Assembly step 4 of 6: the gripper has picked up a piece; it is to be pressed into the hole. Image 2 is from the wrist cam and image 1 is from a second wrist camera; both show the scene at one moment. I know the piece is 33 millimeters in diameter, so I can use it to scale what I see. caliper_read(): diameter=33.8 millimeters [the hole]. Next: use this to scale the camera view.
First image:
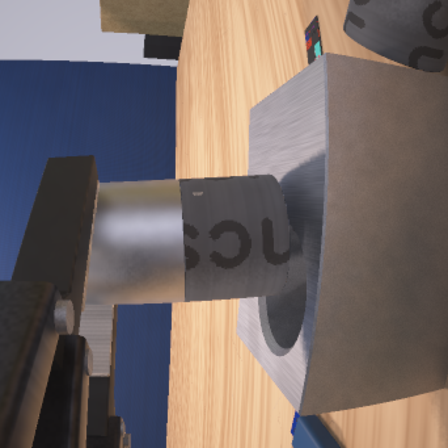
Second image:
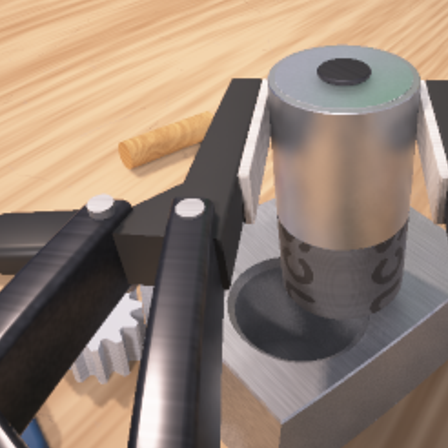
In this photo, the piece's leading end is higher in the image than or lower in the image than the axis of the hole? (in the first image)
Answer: Higher
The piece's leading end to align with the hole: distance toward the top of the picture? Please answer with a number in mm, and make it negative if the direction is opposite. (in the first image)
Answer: -15.0
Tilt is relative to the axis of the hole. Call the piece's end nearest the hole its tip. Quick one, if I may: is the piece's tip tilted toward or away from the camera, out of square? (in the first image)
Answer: Toward
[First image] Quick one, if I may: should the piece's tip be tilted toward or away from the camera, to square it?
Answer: Away
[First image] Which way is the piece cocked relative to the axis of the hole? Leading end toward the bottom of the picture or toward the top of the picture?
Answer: Up
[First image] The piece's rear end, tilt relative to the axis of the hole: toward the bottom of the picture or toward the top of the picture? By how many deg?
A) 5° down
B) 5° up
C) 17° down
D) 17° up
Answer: A
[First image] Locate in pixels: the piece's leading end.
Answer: [273, 234]
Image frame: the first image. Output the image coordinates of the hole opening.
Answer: [278, 289]
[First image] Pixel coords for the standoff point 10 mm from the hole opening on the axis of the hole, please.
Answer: [244, 289]
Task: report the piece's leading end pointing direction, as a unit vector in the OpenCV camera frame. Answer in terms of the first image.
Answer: [1.00, -0.05, -0.05]
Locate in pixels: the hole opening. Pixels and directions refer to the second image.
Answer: [298, 305]
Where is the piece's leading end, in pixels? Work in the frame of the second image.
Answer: [342, 274]
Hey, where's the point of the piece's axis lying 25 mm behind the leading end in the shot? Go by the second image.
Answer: [343, 205]
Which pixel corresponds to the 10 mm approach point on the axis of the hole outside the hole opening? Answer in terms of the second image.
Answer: [302, 280]
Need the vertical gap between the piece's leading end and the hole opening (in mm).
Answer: 3.1 mm
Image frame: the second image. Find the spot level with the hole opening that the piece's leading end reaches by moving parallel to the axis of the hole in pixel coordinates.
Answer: [341, 282]
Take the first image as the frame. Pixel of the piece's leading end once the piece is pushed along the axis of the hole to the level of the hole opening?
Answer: [283, 235]
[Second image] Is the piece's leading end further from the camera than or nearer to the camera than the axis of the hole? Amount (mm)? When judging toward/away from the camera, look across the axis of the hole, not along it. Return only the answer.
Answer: Further, 11.3 mm
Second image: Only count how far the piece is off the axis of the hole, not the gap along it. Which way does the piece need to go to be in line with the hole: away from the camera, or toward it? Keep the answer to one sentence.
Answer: It needs to go toward the camera.
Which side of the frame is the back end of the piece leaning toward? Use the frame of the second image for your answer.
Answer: Left
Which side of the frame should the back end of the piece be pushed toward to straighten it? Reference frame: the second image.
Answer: Right
